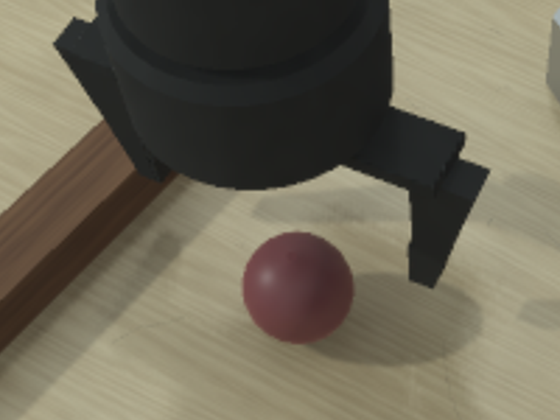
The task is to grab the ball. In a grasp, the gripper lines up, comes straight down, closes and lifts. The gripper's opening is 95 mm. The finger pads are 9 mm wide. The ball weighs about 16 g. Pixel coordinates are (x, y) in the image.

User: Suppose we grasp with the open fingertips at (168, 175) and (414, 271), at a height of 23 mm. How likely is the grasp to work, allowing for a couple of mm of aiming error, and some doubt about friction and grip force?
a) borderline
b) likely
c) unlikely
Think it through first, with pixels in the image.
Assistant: Way in: clear.
The fingers overlap it by 6 mm from their tips.
They only catch its edge, so the first finger pushes it aside.
Answer: c
